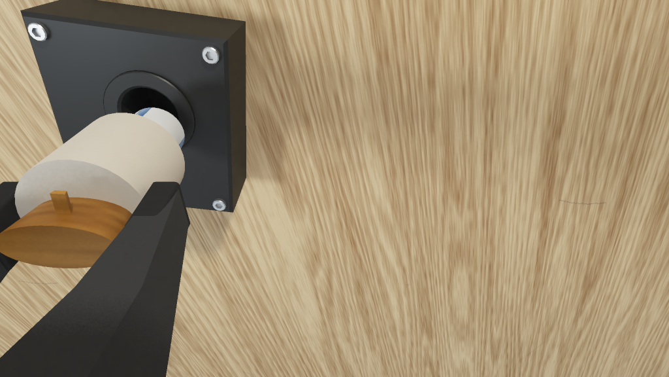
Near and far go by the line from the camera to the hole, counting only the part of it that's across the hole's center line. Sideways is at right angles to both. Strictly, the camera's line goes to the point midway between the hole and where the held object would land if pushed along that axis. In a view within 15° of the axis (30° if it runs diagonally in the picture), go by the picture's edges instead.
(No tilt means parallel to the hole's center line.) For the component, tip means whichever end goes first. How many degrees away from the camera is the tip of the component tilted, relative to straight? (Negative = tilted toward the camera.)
6°
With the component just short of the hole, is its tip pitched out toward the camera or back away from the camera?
Back away from the camera
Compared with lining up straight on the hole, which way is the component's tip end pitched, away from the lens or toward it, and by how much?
Away from the lens, 6°
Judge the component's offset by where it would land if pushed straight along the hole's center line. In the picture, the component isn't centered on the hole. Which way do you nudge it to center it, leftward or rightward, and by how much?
Leftward, 6.1 mm
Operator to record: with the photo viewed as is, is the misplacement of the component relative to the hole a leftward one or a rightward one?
Rightward
